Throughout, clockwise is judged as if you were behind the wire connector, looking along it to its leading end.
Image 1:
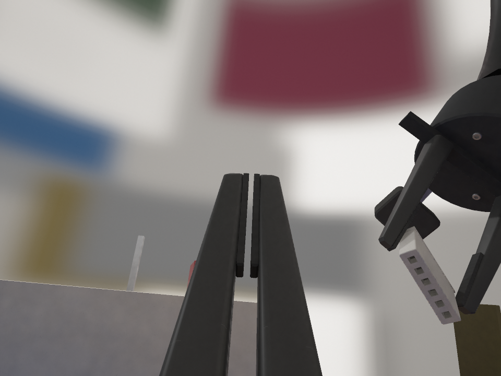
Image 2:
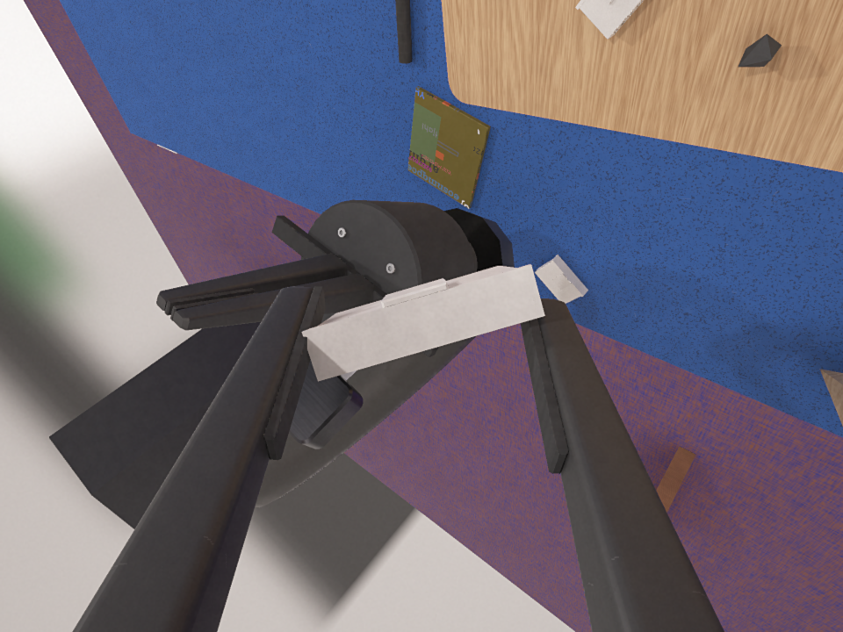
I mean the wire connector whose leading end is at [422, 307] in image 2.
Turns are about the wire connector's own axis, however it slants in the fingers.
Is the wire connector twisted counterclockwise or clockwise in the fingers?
Counterclockwise
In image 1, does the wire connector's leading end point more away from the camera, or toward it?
Toward
